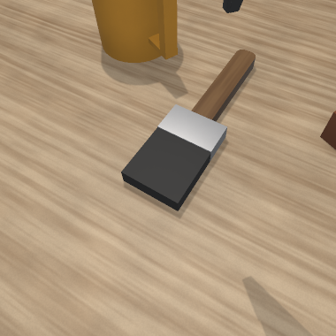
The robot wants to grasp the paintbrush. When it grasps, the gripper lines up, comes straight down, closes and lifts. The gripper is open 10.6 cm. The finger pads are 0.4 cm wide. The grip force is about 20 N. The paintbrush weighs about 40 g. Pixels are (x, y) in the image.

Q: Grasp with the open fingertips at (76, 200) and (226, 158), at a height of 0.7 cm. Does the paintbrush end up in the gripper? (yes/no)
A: no
